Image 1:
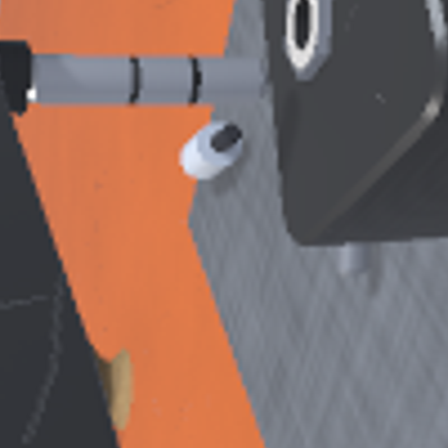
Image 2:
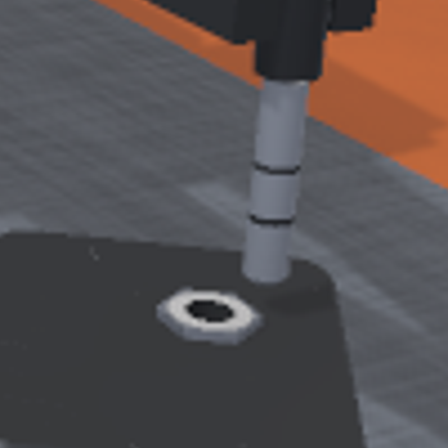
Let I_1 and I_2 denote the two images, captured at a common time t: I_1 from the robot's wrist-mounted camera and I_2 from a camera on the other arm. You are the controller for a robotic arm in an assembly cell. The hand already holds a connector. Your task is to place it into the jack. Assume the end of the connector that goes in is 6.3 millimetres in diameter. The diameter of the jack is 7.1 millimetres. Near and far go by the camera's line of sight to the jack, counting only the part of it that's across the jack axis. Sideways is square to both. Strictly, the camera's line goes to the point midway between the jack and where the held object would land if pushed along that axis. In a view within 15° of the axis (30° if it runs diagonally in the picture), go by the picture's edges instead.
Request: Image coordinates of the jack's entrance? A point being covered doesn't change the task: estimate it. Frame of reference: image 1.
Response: (302, 22)

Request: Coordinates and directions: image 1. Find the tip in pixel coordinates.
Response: (261, 80)

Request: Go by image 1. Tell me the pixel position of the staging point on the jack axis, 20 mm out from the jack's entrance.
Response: (144, 19)

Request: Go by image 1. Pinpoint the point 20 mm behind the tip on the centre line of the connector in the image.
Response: (105, 80)

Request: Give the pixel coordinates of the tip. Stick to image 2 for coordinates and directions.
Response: (264, 279)

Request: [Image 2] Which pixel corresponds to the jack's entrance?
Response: (209, 311)

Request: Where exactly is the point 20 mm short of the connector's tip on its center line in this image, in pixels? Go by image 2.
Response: (279, 142)

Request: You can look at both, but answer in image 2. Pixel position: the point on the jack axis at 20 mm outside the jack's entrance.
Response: (227, 176)

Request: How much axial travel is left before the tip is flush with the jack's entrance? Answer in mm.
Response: 3.5 mm

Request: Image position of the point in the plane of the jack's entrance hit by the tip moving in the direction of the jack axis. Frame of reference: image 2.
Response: (261, 302)

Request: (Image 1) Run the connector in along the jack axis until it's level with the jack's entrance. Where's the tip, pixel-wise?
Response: (288, 80)

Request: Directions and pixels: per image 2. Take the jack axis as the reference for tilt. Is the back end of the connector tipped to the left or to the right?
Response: left

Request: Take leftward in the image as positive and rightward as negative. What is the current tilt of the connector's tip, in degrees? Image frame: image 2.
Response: -2°

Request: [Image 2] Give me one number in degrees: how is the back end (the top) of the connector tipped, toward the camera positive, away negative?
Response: -2°

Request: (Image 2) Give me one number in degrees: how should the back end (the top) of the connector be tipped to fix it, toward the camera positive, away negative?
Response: +2°

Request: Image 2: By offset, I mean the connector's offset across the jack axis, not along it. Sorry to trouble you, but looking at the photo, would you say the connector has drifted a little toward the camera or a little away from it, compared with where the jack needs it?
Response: away

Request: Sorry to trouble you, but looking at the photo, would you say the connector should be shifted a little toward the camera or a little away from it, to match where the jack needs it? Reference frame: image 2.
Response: toward

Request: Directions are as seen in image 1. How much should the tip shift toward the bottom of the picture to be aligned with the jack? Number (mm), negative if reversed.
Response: -7.4

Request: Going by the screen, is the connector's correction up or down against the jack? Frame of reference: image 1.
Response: The correction is up on the screen.

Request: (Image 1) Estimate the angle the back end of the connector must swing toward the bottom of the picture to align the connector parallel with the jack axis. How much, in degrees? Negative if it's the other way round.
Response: -1
